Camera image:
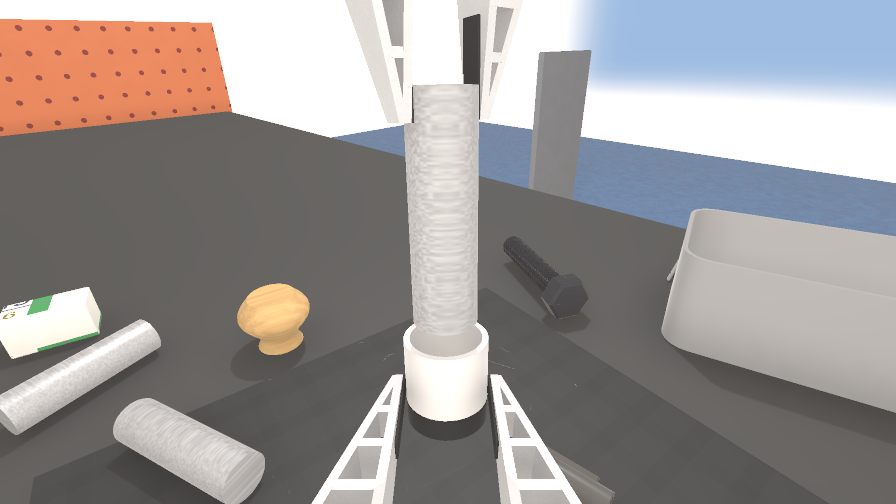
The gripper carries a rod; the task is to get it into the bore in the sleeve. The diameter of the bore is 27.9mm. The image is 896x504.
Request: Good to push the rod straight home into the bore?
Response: Yes. It's lined up and straight, so guide it straight in.
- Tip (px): [445, 319]
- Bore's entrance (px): [445, 336]
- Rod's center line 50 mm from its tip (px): [442, 186]
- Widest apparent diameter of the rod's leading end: 63 px
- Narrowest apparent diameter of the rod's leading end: 31 px
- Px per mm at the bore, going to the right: 2.6
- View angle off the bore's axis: 59.1°
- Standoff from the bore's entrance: 8 mm
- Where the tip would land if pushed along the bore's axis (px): [445, 337]
